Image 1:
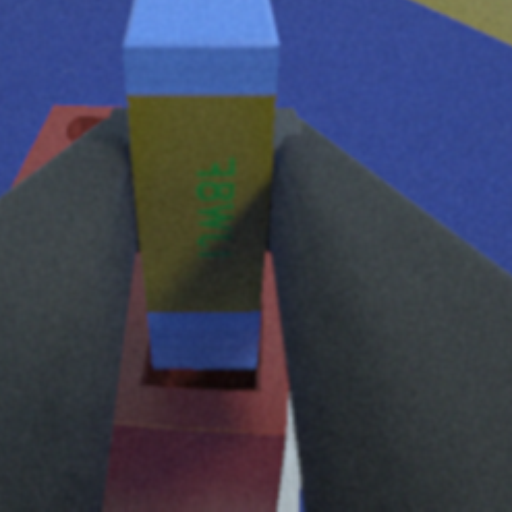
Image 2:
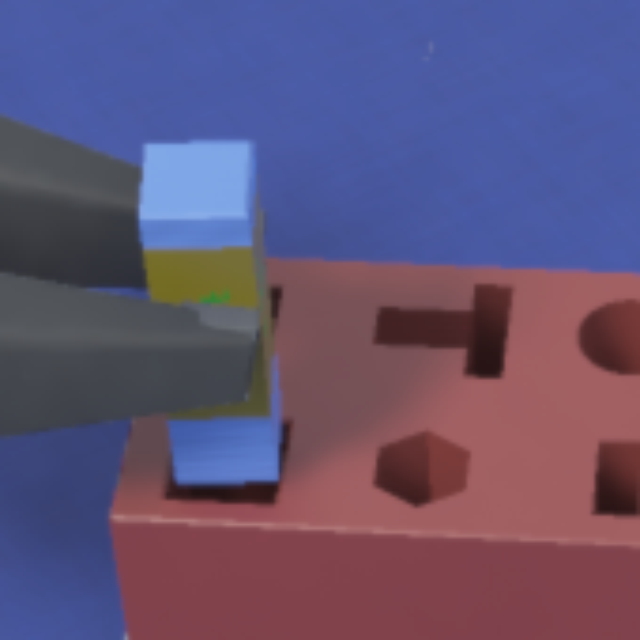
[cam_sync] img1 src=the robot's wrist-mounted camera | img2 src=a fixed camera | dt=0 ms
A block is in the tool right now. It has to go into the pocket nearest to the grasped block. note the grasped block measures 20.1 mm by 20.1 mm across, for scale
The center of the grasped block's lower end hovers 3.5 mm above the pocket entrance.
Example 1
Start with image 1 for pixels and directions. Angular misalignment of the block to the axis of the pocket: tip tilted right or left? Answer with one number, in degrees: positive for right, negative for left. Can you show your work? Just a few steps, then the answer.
Tip at (204,331)
50 mm back along its center line: (202,142)
If it were straight, that would be at (191,141)
The difference has a component of 11.5 px right
At about 6.3 px/mm, that's 11.5 / 6.3 = 1.8 mm
Its top leans asin(1.8 / 50) = 2° that way, so its tip points left
Answer: -2
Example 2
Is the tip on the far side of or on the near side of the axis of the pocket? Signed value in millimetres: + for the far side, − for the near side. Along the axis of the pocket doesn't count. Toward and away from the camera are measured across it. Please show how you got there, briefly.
Image 1: tip at (204,331), pocket at (205,343)
Image 2: tip at (229,447), pocket at (227,459)
Let g be the gap along the axis, d the offset away from image 1's camera, and s the offset to the right in image 1
s ≈ 0.1 mm
In image 1 it looks 2.6 mm out along the axis: 0.58 g + 0.81 d = 2.6
In image 2 it looks 2.3 mm out along the axis: 0.7 g - 0.05 d - 0.71 s = 2.3
Solving: g = 3.4 mm, d = 0.7 mm
Answer: 0.7
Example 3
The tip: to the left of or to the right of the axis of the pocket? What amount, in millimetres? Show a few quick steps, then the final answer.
Tip at (204,331), pocket at (205,343)
Gap along the axis ≈ 3.5 mm
Pushed straight in, it lands at (205,340)
Its miss has a component of 0.6 px right
Scale that way ≈ 4.76 px/mm
Offset = 0.6 / 4.76 = 0.1 mm
Answer: right, 0.1 mm
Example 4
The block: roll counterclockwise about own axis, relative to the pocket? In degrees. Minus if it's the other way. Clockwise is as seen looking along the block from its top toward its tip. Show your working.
Across its tip, its midline runs from (160,331) to (249,330)
Matched to the pocket, that would run from (160,328) to (249,333)
So it's rolled about 5° counterclockwise
Answer: 5
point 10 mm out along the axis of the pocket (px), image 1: (202,315)
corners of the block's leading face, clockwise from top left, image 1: (162,298), (247,297), (251,366), (157,366)
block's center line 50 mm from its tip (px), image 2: (207,268)
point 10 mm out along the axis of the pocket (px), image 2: (223,423)
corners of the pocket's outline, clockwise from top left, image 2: (181,416), (289,422), (275,502), (164,496)
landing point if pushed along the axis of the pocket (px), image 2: (231,459)
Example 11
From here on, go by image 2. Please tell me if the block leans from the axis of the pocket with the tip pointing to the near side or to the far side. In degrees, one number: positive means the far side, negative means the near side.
2
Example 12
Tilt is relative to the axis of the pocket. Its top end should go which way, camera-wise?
Away from the camera.
